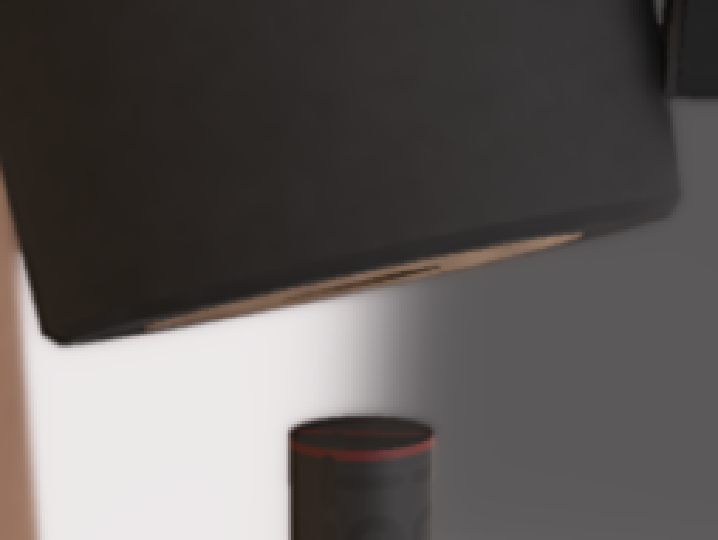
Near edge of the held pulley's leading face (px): [346, 272]
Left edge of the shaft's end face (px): [286, 432]
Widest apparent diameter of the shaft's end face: 149 px
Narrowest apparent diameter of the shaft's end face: 37 px
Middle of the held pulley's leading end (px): [361, 283]
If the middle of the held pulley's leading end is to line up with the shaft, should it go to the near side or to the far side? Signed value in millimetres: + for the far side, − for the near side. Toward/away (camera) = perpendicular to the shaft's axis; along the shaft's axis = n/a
-1.5
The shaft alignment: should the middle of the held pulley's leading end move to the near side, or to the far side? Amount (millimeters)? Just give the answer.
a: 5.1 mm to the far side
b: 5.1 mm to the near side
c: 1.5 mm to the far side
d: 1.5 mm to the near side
d
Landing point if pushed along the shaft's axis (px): [361, 425]
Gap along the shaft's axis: 8.7 mm
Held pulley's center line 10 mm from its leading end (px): [327, 111]
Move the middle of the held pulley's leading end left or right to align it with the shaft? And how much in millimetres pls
0.0 mm
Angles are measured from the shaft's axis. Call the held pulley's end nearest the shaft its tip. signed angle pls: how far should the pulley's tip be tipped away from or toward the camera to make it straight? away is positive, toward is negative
+11°
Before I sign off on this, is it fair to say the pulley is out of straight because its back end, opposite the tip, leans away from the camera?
Yes
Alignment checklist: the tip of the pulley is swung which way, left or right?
right
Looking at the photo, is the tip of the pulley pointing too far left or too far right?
It's pointing too far right.
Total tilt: 16 deg
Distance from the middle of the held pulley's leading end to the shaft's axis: 1.5 mm
